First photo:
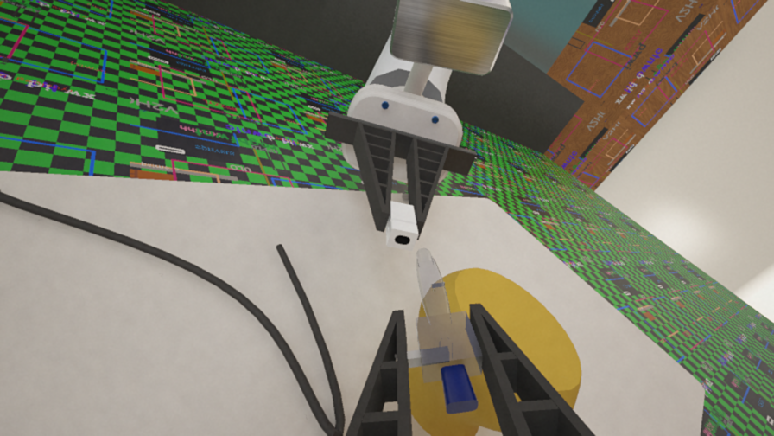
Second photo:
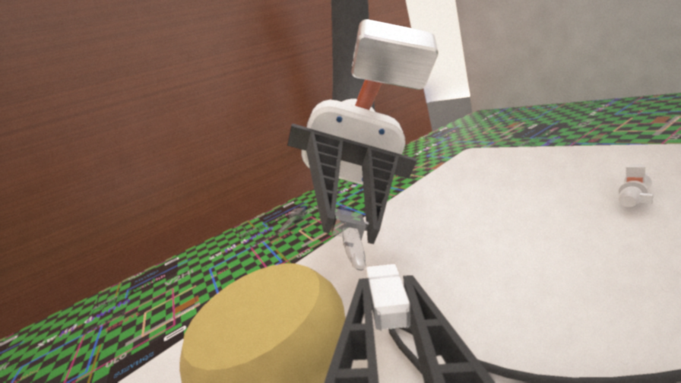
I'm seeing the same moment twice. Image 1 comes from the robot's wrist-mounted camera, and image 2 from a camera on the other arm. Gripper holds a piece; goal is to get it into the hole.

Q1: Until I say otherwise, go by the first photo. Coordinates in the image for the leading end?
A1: (422, 250)
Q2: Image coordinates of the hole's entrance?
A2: (402, 240)
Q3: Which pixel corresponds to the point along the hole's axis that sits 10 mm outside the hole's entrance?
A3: (404, 255)
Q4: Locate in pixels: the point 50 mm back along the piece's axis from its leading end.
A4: (451, 363)
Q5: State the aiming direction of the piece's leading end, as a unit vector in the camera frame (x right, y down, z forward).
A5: [-0.09, -0.57, 0.82]
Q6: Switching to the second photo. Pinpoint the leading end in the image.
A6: (359, 268)
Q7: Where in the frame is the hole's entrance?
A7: (381, 275)
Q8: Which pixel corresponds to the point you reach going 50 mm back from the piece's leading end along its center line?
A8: (346, 220)
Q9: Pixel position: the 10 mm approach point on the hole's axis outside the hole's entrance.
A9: (377, 261)
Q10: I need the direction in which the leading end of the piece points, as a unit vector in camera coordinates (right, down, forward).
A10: [0.10, 0.31, -0.95]
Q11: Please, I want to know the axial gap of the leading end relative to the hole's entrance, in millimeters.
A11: 5.5 mm
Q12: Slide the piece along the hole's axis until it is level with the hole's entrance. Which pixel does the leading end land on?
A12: (361, 276)
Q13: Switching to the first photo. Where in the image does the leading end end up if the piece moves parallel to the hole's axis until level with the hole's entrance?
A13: (420, 242)
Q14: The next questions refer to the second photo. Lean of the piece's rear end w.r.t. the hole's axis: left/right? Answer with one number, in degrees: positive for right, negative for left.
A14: -3.4
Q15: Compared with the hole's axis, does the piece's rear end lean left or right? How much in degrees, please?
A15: Left, 3.4°
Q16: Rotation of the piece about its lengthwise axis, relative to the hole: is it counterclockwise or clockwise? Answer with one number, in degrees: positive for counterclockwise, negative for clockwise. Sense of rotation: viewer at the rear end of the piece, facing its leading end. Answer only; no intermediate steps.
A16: 21.1
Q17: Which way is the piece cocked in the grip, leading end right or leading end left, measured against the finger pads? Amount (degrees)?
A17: Right, 3.8°
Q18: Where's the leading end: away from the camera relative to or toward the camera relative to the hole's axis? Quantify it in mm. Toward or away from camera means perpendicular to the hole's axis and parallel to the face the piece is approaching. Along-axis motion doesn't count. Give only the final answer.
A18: Toward, 1.8 mm
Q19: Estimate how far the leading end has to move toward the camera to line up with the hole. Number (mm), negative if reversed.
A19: -1.8
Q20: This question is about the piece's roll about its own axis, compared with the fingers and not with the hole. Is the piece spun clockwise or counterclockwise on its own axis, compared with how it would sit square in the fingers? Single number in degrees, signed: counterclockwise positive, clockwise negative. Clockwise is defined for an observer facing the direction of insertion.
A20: -0.1
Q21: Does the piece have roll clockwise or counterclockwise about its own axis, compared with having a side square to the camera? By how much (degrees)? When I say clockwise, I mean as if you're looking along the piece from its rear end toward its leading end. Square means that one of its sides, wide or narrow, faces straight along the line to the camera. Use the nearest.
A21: Counterclockwise, 30.7°
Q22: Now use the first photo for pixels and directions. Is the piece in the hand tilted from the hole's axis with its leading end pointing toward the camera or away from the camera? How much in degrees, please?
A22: Toward, 2.4°
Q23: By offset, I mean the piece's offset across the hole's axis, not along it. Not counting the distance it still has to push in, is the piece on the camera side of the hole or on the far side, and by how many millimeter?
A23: On the far side, 2.4 mm.
